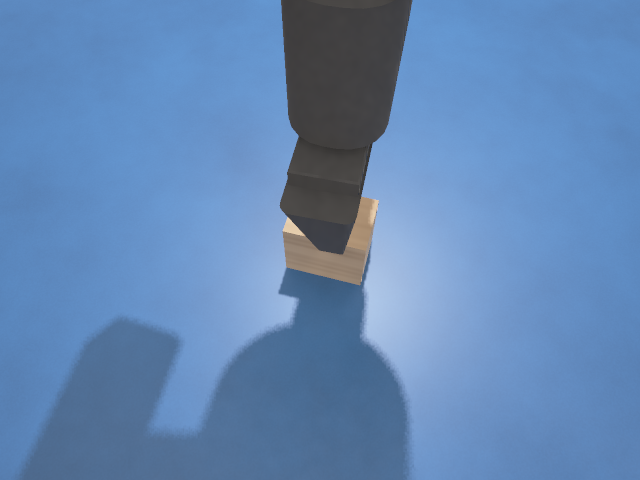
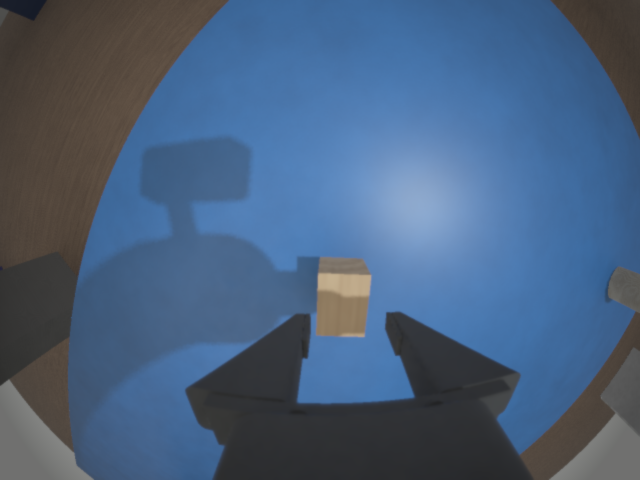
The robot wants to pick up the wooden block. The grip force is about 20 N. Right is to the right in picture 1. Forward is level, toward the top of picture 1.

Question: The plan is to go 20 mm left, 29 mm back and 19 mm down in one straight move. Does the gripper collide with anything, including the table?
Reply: Yes
